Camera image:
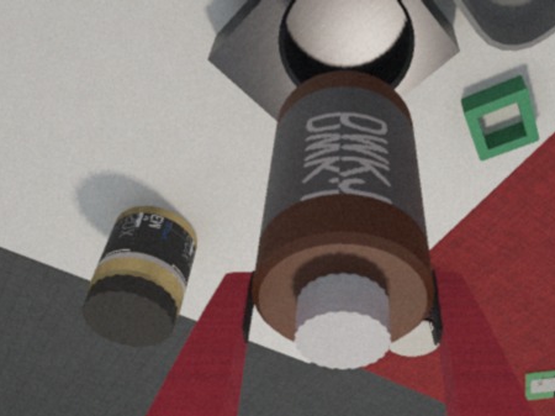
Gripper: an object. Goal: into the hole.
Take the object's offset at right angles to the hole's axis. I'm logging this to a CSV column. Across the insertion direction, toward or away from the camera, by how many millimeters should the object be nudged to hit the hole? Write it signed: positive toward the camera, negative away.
1.3
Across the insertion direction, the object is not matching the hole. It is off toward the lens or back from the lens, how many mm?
Back from the lens, 1.3 mm.
